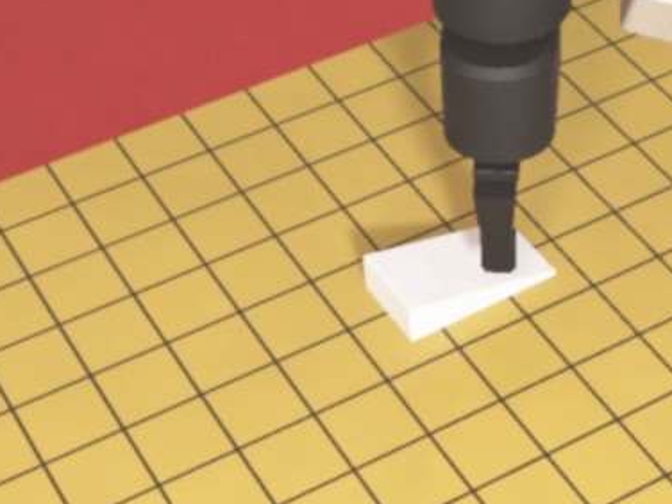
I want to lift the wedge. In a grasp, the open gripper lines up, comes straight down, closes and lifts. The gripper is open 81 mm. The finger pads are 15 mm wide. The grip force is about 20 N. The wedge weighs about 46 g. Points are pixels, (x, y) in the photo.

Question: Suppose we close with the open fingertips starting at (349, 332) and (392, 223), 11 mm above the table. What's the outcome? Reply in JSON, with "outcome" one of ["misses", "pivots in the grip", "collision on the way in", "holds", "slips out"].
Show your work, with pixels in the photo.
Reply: Way in: clear.
The fingers overlap it by 12 mm from their tips.
They meet a corner or a slope.
That's too steep for friction to hold.
Answer: {"outcome": "slips out"}
